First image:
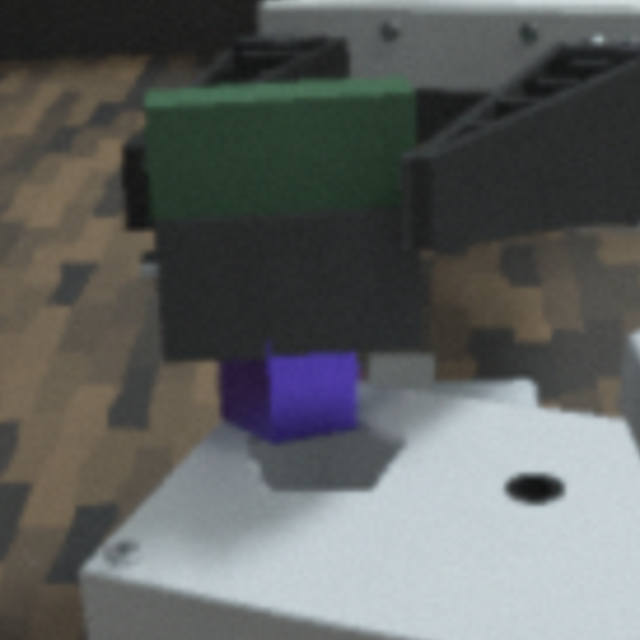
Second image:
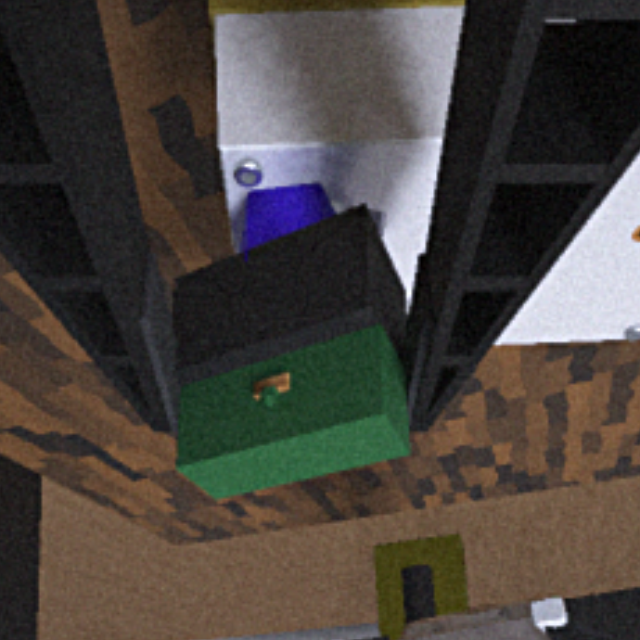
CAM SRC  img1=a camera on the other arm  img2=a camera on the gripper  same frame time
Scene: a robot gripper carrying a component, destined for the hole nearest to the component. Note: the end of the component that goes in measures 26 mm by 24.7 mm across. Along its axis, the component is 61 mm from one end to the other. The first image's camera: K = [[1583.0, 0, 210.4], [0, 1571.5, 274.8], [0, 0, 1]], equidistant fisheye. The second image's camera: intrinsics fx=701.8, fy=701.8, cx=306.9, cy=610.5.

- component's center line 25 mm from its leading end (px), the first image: x=288, y=288
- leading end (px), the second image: x=292, y=226
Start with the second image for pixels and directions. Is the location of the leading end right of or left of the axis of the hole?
left
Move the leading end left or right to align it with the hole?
right
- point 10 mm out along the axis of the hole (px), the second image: x=331, y=280
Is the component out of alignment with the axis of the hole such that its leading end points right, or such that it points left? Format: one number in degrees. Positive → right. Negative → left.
2
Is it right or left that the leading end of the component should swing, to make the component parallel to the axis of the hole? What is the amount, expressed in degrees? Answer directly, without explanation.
2 degrees left
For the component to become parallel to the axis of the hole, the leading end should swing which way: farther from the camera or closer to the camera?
closer
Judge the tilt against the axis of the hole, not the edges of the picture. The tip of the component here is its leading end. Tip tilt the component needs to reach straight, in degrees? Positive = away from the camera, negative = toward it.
-6°
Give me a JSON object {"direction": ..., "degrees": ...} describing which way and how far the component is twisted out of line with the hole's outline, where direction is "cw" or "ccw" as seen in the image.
{"direction": "ccw", "degrees": 25}
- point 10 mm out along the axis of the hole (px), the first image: x=322, y=404
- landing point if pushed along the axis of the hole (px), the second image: x=291, y=220
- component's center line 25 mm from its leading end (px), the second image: x=291, y=316
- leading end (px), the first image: x=294, y=418
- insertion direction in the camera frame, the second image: [-0.05, -0.98, 0.20]
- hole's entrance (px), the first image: x=324, y=454
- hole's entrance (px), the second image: x=329, y=243
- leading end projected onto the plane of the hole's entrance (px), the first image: x=295, y=425
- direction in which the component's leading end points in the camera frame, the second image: [0.00, -0.95, 0.31]
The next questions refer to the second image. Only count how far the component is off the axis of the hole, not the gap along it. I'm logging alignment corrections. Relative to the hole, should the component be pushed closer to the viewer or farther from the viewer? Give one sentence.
It should be pushed farther from the viewer.
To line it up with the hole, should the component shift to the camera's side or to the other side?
the other side
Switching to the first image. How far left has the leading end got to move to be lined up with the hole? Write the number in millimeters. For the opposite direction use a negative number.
-5.0
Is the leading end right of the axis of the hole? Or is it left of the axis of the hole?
left
